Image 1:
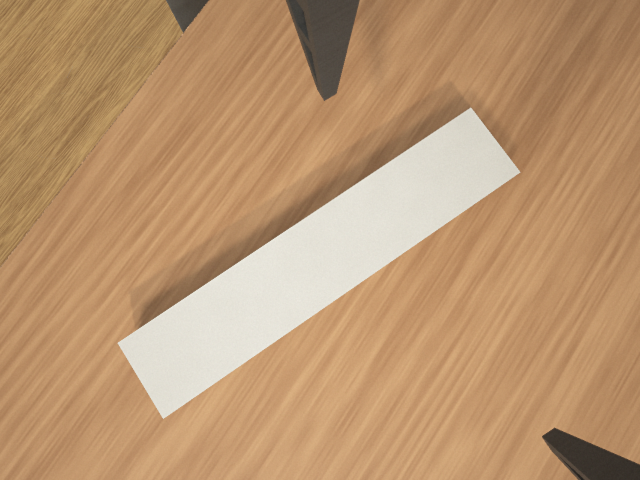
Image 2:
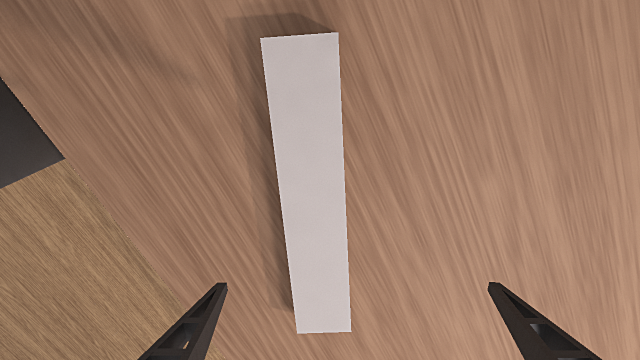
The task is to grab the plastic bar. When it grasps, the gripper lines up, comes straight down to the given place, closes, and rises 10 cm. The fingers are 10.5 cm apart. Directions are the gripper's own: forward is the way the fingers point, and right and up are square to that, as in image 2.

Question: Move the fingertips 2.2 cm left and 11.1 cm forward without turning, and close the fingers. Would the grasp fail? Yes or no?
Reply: No

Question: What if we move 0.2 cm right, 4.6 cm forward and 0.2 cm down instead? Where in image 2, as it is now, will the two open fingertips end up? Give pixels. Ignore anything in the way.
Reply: [254, 230] and [453, 229]

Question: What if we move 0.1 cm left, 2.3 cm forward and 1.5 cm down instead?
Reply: [242, 279] and [460, 279]

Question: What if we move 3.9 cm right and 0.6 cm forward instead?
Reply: [322, 276] and [577, 276]

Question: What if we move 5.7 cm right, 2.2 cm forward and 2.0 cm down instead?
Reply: [362, 290] and [583, 290]

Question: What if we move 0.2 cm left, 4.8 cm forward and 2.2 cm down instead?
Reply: [253, 260] and [441, 259]

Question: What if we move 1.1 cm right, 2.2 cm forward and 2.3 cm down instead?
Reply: [268, 293] and [484, 293]

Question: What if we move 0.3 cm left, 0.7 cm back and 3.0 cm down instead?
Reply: [225, 355] and [476, 356]
